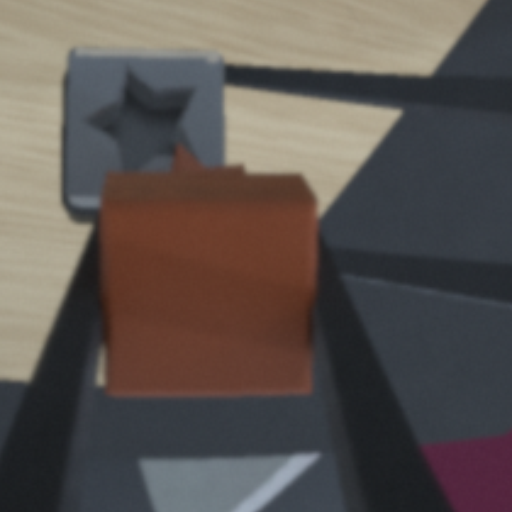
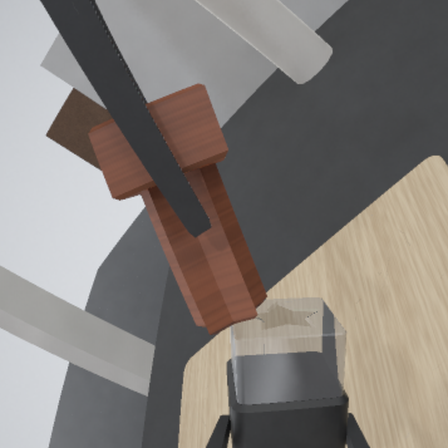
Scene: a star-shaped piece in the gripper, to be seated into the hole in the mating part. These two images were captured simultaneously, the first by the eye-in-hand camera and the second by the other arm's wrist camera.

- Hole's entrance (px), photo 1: [145, 121]
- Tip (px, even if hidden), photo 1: [195, 195]
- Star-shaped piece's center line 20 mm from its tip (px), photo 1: [199, 230]
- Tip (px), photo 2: [233, 318]
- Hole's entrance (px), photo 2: [283, 315]
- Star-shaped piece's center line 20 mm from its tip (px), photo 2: [200, 237]
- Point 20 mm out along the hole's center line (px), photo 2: [284, 236]
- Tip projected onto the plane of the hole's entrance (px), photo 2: [234, 329]
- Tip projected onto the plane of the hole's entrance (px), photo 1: [193, 197]
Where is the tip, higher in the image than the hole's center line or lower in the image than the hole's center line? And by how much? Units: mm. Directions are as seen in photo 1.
12.5 mm lower
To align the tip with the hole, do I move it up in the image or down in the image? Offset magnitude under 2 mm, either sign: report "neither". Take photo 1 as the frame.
Up
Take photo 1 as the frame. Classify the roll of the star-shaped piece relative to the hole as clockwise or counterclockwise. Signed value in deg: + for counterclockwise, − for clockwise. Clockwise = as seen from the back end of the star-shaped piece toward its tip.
0.0
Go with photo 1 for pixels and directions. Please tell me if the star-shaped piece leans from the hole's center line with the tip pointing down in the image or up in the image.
Up
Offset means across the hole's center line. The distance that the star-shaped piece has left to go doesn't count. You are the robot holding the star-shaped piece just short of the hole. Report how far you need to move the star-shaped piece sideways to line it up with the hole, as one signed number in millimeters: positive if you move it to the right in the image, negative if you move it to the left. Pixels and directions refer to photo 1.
-8.3 mm
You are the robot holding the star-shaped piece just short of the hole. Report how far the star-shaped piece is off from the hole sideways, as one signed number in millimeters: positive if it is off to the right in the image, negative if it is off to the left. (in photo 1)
+8.3 mm
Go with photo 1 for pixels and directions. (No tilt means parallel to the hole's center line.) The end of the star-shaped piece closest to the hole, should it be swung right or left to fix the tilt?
It should be swung left.
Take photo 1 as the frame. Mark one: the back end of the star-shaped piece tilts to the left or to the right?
left
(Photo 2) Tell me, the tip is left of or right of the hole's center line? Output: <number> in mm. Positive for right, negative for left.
-11.9
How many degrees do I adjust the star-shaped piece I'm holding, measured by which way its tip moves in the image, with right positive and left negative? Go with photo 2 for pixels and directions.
-21.0°
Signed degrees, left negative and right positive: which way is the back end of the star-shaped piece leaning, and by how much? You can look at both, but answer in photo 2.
-21.0°
